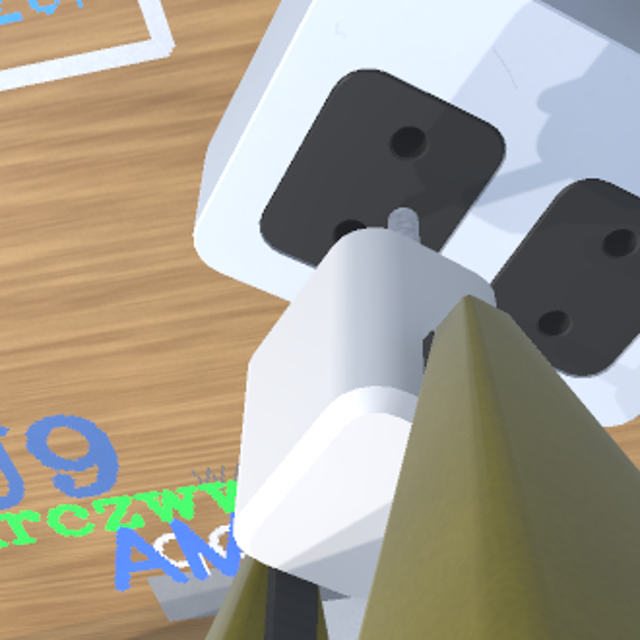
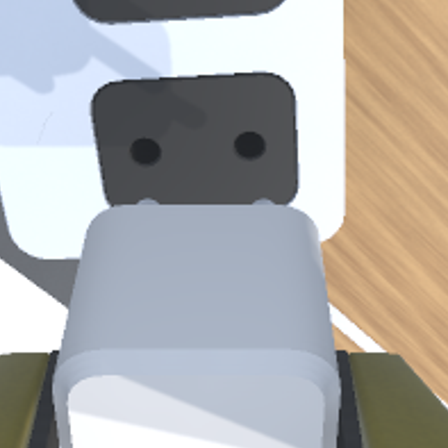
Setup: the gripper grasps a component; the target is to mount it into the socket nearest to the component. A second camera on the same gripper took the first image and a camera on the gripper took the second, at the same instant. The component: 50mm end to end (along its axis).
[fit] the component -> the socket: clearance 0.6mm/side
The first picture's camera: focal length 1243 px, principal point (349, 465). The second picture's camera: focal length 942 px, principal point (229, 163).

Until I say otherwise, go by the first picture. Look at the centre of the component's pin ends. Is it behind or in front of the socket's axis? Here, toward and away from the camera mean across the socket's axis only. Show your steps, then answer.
The first picture: tip at (367, 264), socket at (379, 191)
The second picture: tip at (205, 208), socket at (196, 149)
Let g be the gap along the axis, d the offset away from the first picture's camera, and s the offset to the right in the first picture
s ≈ -2.0 mm
In the first picture it looks 10.6 mm out along the axis: 0.55 g + 0.84 d + 0.01 s = 10.6
In the second picture it looks 9.7 mm out along the axis: 0.5 g - 0.52 d - 0.69 s = 9.7
Solving: g = 17.7 mm, d = 1.0 mm
Answer: behind

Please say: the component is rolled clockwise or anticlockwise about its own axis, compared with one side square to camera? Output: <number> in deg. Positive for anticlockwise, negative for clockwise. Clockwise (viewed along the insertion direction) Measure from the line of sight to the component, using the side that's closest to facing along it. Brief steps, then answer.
Across its tip, its midline runs from (355, 258) to (379, 270)
Square to the camera, that would run from (353, 264) to (381, 264)
So it's rolled about 33° clockwise
Answer: -33

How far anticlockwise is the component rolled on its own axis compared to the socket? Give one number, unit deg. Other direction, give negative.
-4

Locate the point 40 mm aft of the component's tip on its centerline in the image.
(369, 455)

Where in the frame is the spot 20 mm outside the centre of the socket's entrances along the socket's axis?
(381, 267)

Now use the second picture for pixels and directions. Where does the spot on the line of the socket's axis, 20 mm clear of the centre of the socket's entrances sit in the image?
(193, 210)

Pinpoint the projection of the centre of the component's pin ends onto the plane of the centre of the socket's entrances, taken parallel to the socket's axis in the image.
(208, 154)

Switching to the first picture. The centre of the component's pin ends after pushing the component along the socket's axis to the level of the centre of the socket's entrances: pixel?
(367, 197)
